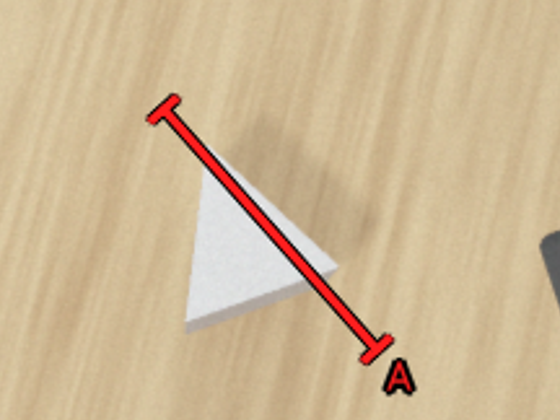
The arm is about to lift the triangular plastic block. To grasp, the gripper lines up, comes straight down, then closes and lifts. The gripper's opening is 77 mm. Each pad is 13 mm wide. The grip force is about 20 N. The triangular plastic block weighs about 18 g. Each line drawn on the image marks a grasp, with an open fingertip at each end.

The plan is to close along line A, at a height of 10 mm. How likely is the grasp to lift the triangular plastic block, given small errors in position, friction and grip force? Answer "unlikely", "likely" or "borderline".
likely
